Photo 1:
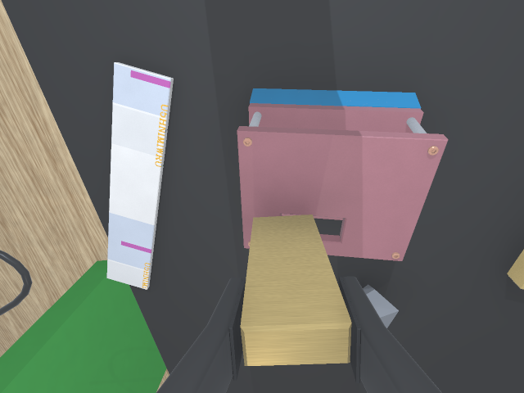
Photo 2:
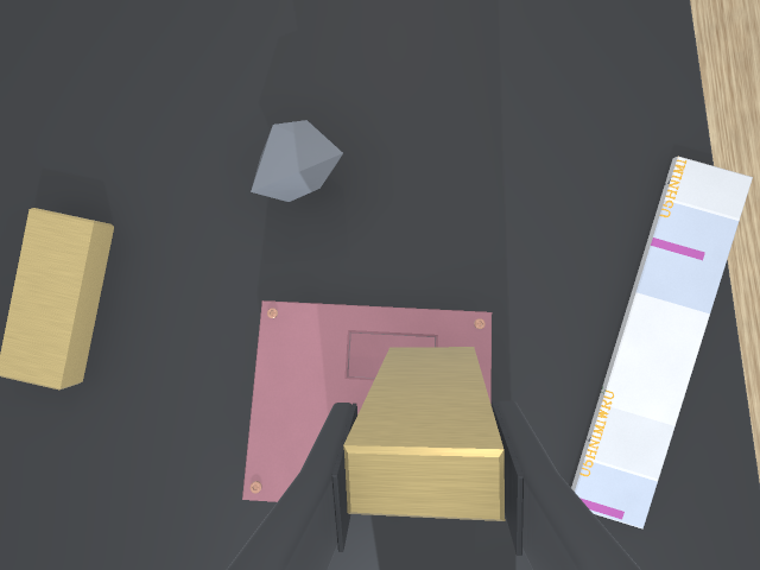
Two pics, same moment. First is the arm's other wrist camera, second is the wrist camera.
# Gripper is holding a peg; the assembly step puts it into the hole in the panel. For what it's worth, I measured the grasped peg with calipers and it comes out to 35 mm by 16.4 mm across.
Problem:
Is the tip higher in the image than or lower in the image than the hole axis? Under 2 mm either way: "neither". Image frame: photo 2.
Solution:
lower
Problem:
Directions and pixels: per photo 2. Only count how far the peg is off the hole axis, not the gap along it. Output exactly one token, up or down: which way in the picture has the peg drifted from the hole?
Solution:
down
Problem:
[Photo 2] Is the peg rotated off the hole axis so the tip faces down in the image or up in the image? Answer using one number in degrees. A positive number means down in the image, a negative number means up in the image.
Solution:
-15.8
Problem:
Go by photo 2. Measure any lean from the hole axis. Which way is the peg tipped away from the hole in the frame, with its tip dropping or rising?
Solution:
rising
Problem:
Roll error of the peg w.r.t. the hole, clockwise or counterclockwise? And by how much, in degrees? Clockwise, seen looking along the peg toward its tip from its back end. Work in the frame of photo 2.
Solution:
counterclockwise, 4.3 deg
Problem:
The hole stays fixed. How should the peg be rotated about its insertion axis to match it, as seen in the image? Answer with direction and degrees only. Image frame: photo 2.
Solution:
clockwise 4.3 degrees
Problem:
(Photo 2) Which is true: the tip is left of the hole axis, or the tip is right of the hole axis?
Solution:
right
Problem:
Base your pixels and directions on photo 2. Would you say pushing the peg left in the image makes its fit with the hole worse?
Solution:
No
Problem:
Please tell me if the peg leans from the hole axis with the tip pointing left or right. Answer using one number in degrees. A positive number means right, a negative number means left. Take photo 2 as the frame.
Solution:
6.6
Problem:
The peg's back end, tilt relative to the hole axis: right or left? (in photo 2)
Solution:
left
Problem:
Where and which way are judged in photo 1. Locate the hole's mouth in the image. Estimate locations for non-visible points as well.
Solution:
(311, 229)
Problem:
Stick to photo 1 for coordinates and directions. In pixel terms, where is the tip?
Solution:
(283, 227)
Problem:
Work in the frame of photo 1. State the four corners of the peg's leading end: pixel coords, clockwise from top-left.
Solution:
(255, 218), (310, 215), (310, 236), (257, 239)
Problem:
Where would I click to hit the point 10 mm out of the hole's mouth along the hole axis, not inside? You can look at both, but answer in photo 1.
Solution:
(311, 240)
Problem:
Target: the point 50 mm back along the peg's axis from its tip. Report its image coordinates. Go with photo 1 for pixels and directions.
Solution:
(288, 275)
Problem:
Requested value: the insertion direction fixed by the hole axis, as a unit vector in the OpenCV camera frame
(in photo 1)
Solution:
[0.12, -0.57, 0.81]
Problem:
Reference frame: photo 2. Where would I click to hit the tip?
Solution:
(432, 365)
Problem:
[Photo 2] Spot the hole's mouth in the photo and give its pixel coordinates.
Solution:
(391, 356)
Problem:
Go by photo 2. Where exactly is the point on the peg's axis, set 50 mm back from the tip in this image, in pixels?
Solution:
(428, 412)
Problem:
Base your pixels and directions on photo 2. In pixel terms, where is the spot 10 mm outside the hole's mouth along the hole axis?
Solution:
(391, 356)
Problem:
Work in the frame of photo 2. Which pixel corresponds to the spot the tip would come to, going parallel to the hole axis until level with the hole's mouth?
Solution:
(431, 365)
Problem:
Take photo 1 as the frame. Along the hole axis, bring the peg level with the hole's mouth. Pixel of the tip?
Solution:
(283, 223)
